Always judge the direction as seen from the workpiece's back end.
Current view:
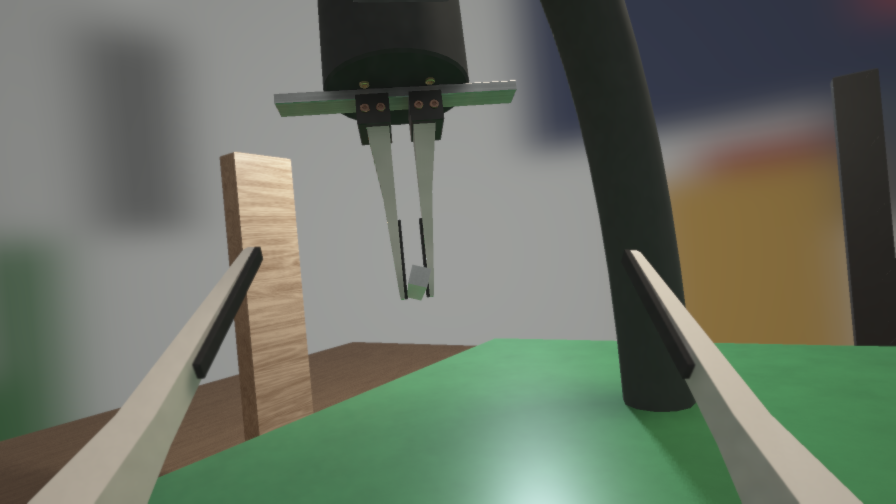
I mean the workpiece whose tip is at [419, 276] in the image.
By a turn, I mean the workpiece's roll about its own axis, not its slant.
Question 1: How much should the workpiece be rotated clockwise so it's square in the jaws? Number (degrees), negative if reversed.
18
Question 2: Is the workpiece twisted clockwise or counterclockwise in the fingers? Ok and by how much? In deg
counterclockwise, 18 degrees
